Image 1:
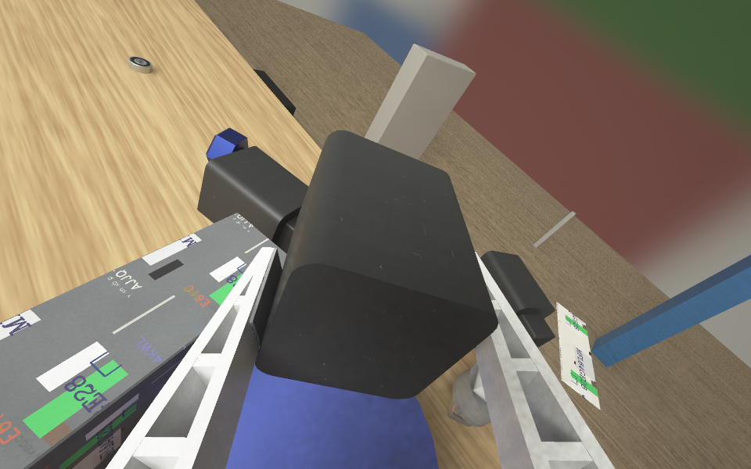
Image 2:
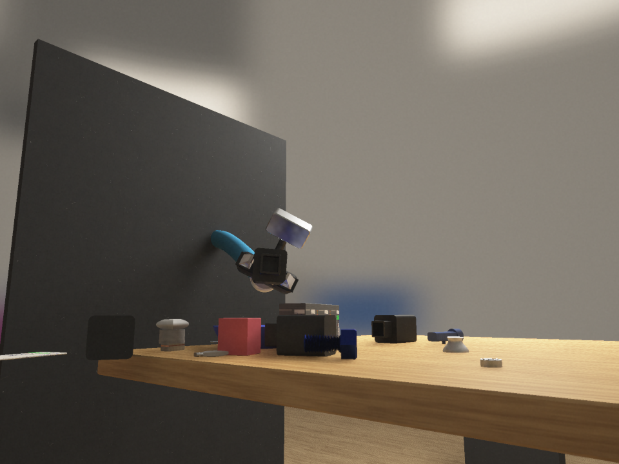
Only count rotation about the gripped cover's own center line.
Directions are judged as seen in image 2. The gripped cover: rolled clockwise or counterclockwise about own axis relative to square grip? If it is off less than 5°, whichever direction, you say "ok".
Counterclockwise
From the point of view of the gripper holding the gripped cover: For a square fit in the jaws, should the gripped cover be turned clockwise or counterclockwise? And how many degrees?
Counterclockwise, 22°
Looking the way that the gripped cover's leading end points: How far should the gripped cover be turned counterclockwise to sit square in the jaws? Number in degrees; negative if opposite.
+22
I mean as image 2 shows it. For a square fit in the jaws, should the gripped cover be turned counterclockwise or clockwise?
Clockwise
